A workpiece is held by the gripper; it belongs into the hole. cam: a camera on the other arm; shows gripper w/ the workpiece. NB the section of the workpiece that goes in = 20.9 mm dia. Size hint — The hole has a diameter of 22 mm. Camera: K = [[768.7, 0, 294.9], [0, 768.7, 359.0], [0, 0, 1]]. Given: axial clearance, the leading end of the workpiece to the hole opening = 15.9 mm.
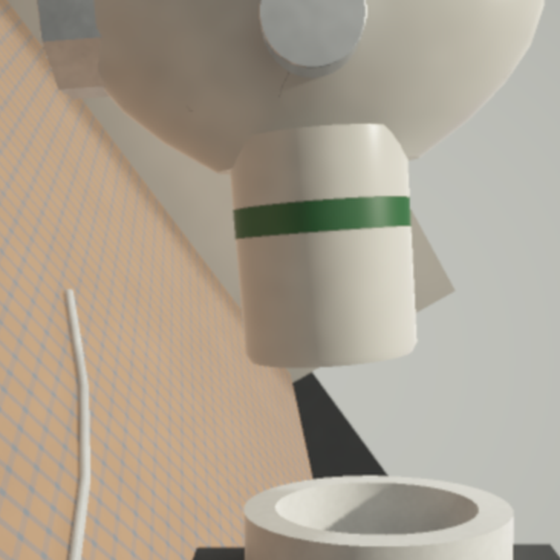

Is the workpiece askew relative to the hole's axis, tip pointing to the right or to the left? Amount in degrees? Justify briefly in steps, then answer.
Tip at [330, 354]
30 mm back along its center line: [313, 100]
If it were straight, that would be at [327, 104]
The difference has a component of 13.4 px to the left
At about 8.45 px/mm, that's 13.4 / 8.45 = 1.6 mm
Its rear end leans asin(1.6 / 30) = 3° that way, so its tip points to the right
Answer: Right, 3°
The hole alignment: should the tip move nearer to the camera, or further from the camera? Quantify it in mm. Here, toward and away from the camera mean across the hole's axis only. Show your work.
Tip at [330, 354], hole at [376, 505]
Gap along the axis ≈ 15.9 mm
Pushed straight in, it lands at [332, 482]
Its miss has a component of 23.0 px further from the camera
Scale that way ≈ 2.08 px/mm
Offset = 23.0 / 2.08 = 11.1 mm
Answer: Nearer, 11.1 mm
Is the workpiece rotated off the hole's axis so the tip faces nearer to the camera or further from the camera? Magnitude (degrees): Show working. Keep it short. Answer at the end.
If it were straight, the workpiece would be seen about 86° from end-on
It's seen about 82° from end-on
Its rear end leans 86 - 82 = 4° nearer to the camera, so its tip points further from the camera
Answer: Further, 4°
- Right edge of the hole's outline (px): [477, 505]
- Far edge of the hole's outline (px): [373, 482]
